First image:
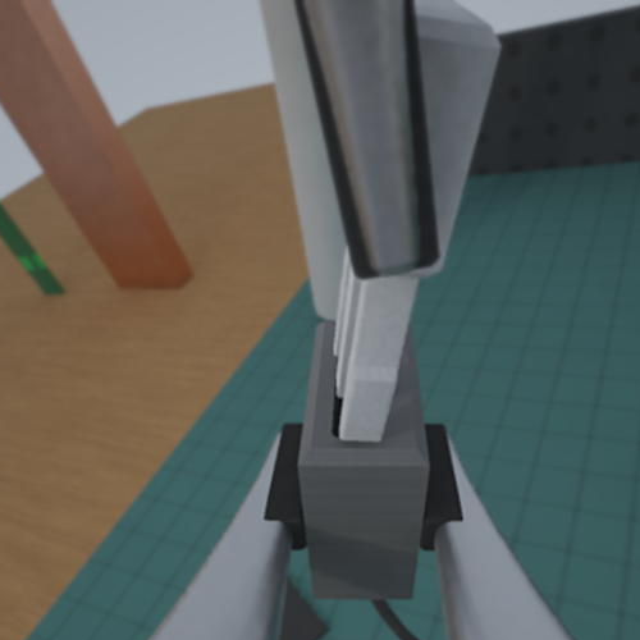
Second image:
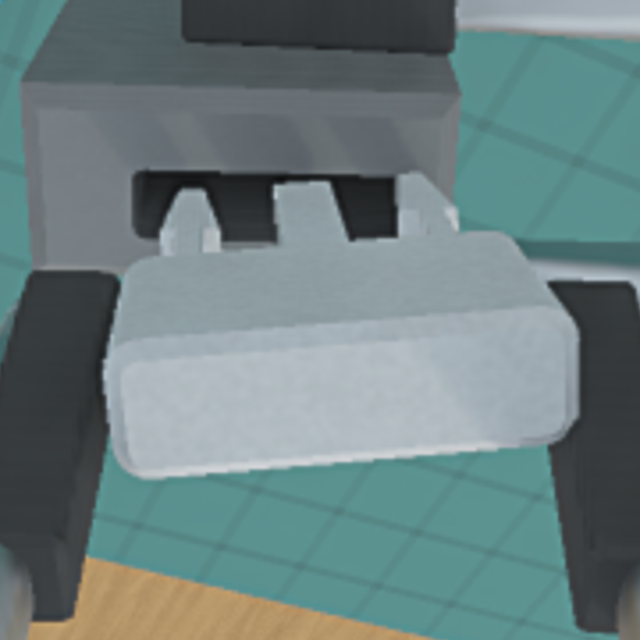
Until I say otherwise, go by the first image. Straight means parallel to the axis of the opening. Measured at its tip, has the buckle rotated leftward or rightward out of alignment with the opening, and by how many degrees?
Leftward, 8°
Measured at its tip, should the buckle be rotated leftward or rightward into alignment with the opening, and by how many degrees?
Rightward, 8°
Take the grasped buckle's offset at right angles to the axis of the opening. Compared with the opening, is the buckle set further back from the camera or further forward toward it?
Further forward
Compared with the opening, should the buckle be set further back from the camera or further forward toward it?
Further back
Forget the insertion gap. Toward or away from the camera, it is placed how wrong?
Too much toward the camera
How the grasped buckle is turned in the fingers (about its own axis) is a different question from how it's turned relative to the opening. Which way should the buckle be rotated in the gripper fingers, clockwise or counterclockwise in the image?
Clockwise
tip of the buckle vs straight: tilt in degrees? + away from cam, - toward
+3°
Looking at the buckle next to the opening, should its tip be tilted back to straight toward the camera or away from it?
Its tip should be tilted back toward the camera.
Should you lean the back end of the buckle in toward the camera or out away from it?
away
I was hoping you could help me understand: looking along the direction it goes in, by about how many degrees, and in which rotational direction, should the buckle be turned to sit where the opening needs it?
5° clockwise
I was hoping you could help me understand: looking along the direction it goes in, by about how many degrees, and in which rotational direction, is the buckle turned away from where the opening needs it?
5° counterclockwise
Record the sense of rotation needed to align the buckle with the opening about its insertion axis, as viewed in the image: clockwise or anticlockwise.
clockwise
